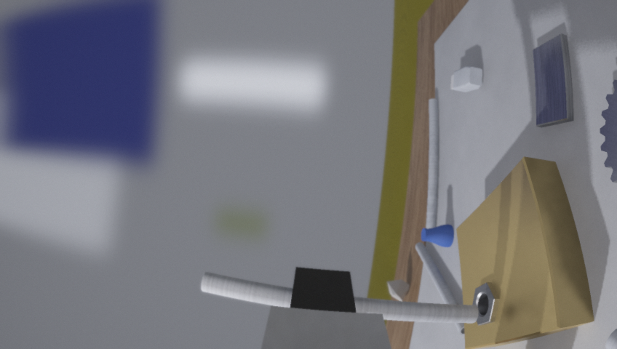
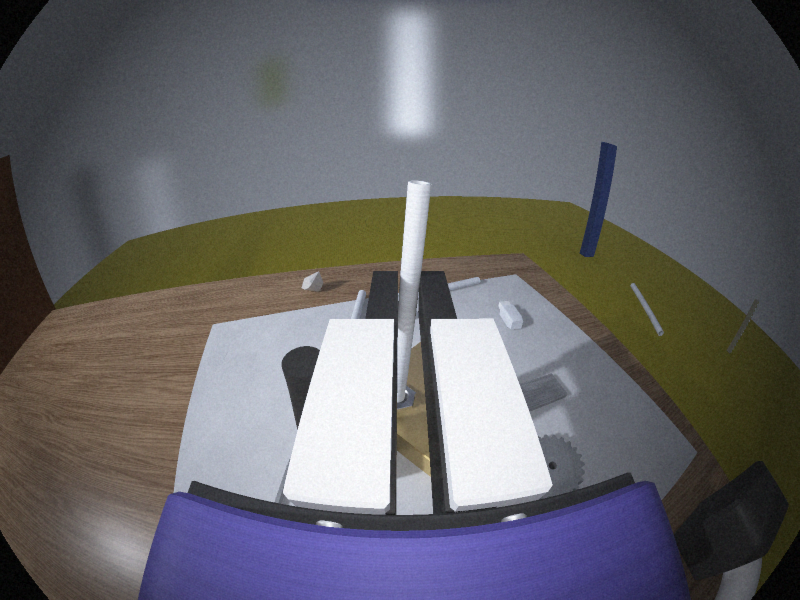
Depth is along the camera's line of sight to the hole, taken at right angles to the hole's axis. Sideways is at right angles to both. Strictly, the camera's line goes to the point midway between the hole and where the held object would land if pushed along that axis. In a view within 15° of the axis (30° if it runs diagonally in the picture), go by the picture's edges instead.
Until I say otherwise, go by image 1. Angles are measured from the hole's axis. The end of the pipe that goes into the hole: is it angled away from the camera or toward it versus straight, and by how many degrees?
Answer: Away from the camera, 2.6°

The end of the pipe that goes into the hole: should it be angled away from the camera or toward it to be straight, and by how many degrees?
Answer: Toward the camera, 2.6°

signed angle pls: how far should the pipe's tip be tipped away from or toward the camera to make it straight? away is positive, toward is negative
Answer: -2.6°

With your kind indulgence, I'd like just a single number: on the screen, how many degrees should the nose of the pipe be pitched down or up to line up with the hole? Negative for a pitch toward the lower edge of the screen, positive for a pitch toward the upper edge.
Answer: +3.1°

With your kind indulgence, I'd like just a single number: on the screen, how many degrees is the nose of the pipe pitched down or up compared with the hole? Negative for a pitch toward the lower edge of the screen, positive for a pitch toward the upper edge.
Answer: -3.1°

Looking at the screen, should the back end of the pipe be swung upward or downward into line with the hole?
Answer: downward

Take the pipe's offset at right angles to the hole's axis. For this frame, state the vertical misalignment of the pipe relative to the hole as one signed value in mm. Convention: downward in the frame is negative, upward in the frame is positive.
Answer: -5.0 mm

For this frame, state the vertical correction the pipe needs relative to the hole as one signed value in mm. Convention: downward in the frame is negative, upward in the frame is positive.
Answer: +5.0 mm

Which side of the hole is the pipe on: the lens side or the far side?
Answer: the lens side

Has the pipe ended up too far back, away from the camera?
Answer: No

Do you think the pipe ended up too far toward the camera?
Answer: Yes
